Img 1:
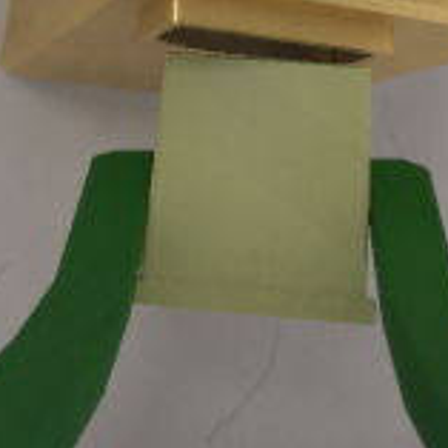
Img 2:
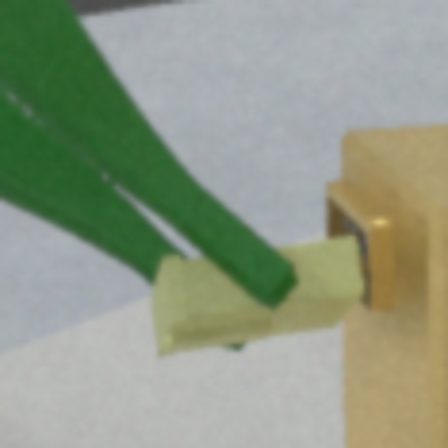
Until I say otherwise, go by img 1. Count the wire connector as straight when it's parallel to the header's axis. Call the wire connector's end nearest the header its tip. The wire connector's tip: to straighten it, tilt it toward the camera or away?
Away, by 3°.

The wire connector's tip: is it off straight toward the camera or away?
Toward, by 3°.

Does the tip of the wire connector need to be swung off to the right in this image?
No.

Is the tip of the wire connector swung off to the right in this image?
Yes.

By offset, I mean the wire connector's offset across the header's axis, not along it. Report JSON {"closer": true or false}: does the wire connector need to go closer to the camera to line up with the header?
{"closer": true}

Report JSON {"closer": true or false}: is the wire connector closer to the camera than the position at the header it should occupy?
{"closer": false}

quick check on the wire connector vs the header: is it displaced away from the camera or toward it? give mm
away from the camera, 5 mm
